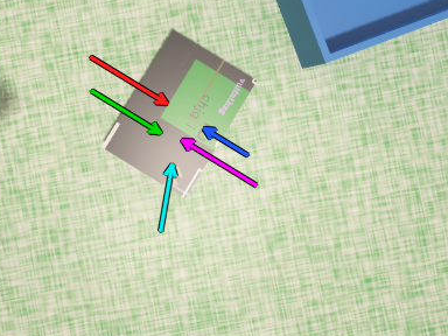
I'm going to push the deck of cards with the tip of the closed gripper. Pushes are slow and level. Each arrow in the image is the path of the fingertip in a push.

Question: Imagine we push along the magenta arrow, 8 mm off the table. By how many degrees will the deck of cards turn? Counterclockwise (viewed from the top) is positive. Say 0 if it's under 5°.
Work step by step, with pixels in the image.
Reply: The push goes from [255, 184] to [182, 140].
In the image, it goes mostly left.
The center of mass is at [179, 113].
The push's line passes below the center of mass.
Pushing left, below the center of mass, turns it clockwise.
Answer: -22
